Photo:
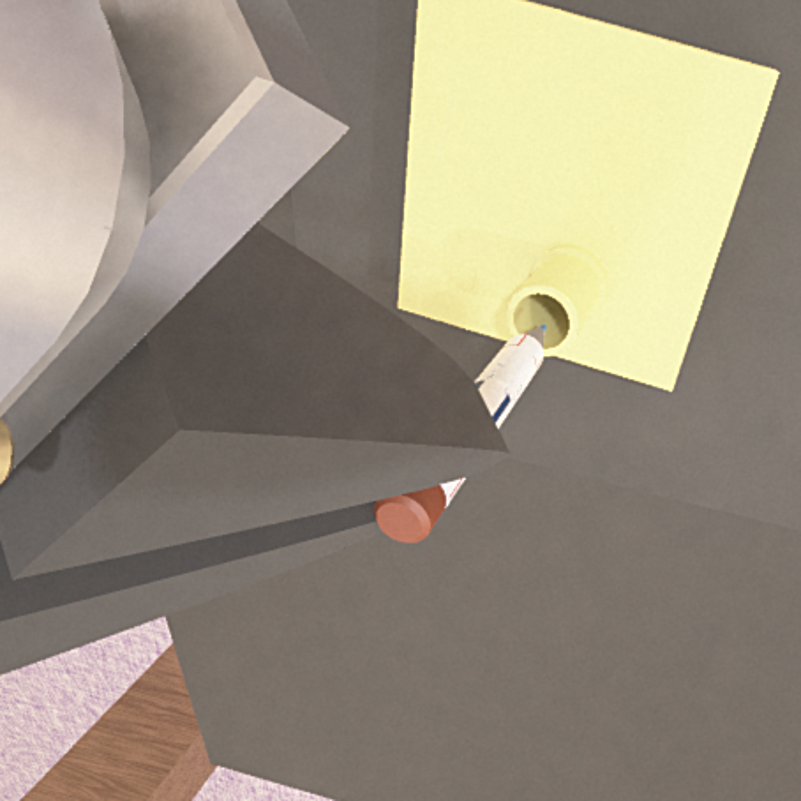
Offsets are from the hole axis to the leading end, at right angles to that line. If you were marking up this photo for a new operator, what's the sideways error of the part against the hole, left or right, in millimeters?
Right, 0.8 mm

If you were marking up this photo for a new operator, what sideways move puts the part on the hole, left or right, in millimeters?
Left, 0.8 mm

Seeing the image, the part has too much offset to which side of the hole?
The right

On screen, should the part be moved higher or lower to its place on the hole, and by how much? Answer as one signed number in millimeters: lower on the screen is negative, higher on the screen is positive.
+1.1 mm
